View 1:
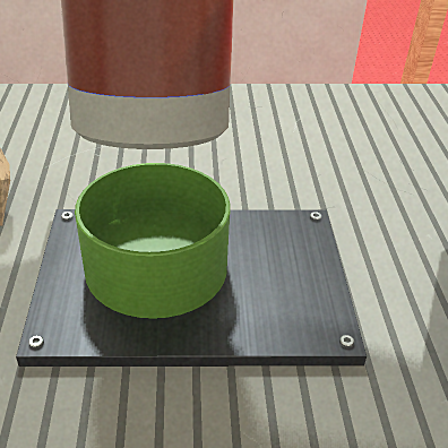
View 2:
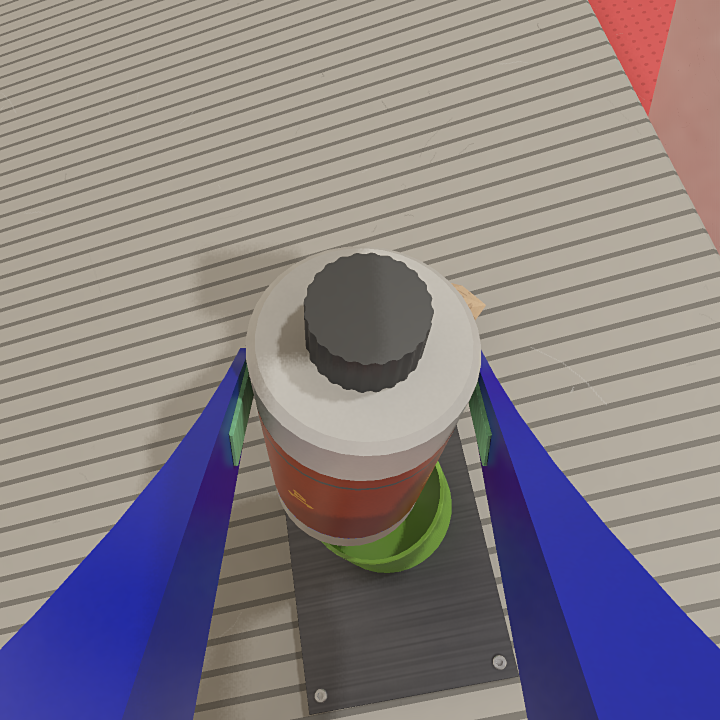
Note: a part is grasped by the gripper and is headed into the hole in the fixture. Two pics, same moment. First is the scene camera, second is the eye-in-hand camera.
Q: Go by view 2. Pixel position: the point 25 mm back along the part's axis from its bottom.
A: (351, 448)
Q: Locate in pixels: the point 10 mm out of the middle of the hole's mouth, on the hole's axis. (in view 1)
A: (151, 179)
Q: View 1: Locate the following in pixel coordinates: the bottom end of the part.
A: (150, 130)
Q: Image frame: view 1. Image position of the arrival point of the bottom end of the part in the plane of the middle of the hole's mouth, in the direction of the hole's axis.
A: (154, 208)
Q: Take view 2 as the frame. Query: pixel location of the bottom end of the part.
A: (347, 473)
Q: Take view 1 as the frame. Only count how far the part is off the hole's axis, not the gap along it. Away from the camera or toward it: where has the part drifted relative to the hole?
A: Toward it
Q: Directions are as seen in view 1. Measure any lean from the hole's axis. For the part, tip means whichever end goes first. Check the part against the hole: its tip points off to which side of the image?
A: Left
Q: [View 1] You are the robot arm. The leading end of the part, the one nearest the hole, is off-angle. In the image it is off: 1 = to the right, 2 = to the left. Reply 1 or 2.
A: 2
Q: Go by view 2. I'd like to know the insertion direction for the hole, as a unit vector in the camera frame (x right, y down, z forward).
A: [0.22, 0.40, 0.89]
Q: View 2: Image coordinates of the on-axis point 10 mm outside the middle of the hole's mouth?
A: (367, 483)
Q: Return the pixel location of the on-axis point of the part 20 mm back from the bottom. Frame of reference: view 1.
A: (149, 60)
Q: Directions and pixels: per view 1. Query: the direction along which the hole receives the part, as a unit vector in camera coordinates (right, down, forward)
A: [-0.01, 0.74, 0.68]
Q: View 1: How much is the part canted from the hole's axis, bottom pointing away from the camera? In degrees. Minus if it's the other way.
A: -16
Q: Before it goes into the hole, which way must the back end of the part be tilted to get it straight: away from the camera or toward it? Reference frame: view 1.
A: The back end must be tilted 16° toward the camera.
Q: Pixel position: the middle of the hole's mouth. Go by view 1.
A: (153, 204)
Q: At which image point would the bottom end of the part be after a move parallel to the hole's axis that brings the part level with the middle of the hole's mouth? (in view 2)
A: (366, 493)
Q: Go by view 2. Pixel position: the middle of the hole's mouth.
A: (372, 489)
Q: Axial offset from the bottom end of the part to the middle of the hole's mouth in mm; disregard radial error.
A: 29.1 mm
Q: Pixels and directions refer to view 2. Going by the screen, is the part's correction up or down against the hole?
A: The correction is up on the screen.
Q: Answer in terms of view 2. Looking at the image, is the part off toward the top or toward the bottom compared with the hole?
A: It's off toward the bottom of the image.
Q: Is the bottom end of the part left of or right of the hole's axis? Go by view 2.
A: Left
